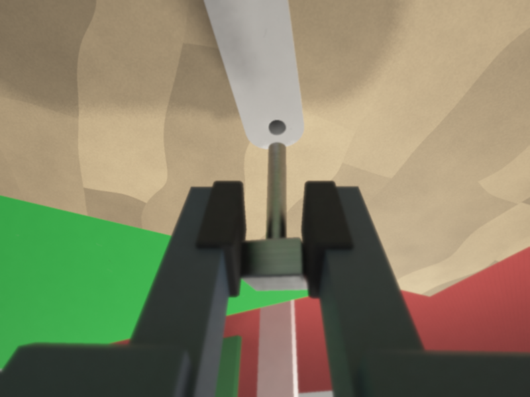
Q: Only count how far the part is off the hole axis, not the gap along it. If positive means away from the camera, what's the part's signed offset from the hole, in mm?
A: -0.7 mm
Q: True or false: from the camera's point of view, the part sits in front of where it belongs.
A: True
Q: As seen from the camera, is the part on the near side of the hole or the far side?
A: near
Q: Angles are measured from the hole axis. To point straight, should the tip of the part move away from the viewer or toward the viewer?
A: away
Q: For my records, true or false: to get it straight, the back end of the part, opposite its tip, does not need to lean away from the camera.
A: True
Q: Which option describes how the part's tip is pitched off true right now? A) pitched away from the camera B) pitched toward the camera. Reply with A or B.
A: B
